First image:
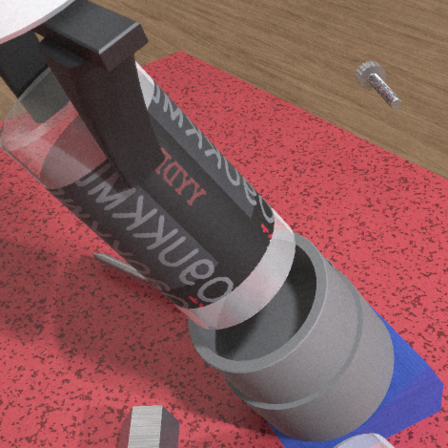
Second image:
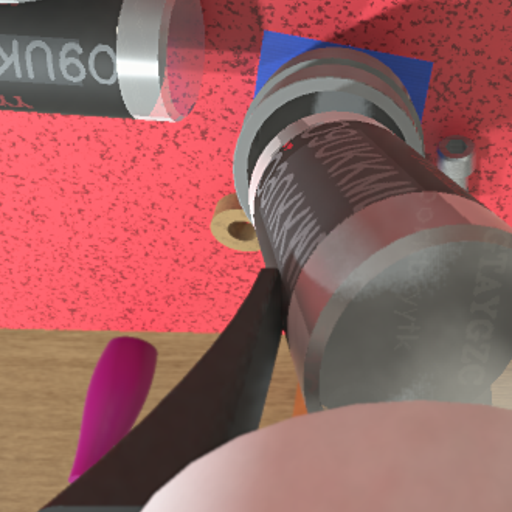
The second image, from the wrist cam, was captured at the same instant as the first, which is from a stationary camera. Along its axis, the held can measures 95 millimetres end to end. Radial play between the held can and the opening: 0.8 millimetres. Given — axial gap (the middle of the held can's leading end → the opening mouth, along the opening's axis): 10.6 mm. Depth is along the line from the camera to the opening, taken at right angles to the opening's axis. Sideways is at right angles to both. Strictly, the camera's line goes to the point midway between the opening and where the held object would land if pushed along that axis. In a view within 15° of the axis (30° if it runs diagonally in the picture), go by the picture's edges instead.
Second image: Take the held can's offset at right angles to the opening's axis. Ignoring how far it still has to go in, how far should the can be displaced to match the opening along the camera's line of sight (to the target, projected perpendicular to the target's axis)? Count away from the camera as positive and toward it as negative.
-3 mm

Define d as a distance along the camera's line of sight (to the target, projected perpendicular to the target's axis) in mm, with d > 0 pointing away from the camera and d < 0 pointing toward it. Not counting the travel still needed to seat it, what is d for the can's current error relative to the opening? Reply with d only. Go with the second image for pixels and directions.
3
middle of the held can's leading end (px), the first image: (243, 274)
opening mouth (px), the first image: (254, 296)
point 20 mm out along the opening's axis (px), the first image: (227, 268)
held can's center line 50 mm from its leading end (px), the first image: (150, 183)
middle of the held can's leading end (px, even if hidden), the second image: (333, 191)
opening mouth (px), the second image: (330, 171)
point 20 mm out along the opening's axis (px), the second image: (327, 192)
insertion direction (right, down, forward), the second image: [-0.07, -0.23, 0.97]
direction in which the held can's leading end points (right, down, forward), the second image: [-0.29, -0.23, 0.93]
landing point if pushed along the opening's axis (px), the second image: (334, 180)
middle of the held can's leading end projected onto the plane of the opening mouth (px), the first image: (257, 289)

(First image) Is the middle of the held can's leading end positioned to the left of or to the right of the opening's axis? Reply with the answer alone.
right
